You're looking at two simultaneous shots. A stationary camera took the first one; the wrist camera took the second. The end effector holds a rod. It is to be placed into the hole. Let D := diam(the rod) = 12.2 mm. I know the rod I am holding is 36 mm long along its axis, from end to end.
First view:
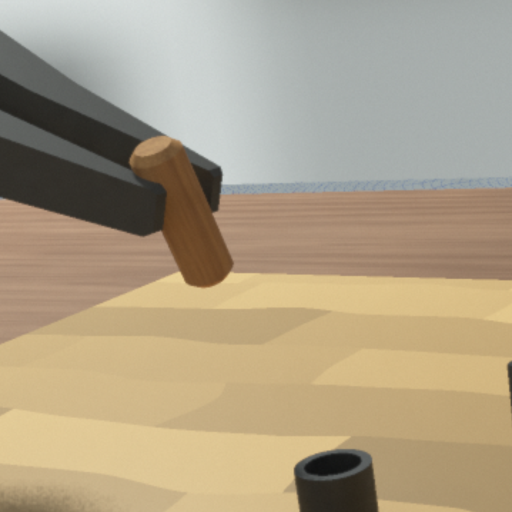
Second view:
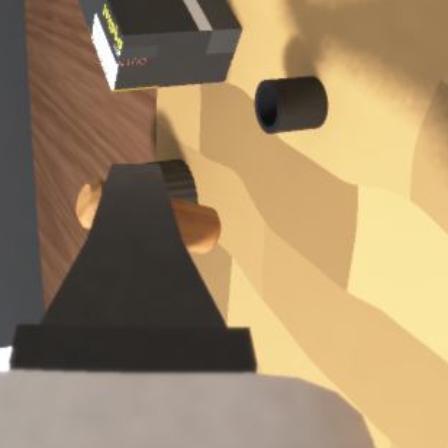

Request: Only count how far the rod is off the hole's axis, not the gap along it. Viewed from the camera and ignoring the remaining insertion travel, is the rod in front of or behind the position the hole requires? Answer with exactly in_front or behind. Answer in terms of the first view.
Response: behind
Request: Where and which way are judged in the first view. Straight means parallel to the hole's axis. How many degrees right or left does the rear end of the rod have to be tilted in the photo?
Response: 12.3° right.
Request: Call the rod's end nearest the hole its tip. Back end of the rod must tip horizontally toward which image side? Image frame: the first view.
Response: Right
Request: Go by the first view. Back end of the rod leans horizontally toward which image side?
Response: Left
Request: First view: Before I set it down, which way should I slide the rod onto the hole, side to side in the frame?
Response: Right
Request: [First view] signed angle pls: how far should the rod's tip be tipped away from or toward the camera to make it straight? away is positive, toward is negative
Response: -18.3°
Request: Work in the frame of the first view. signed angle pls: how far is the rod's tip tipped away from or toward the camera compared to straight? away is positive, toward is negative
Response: +18.3°
